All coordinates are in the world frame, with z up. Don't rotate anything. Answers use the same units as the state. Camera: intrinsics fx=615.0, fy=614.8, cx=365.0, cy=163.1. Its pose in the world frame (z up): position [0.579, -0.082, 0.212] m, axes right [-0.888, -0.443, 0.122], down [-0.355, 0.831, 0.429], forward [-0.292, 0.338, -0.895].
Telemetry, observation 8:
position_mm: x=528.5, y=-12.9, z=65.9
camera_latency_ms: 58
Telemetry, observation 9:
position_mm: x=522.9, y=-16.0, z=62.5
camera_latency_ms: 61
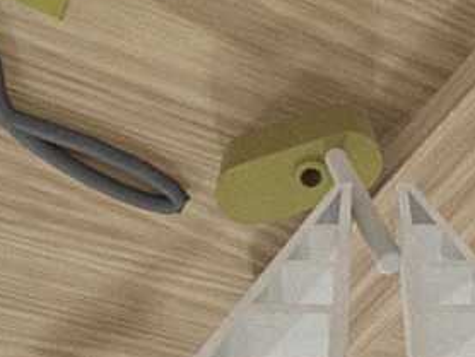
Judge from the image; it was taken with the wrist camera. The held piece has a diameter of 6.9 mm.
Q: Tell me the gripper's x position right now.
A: 522.9

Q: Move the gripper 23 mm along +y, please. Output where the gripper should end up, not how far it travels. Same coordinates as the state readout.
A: x=522.9, y=7.0, z=62.5

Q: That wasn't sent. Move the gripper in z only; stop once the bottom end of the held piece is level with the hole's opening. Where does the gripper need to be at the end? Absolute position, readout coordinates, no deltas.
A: x=522.9, y=-16.0, z=61.9

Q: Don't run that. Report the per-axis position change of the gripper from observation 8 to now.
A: x=-5.6, y=-3.1, z=-3.4
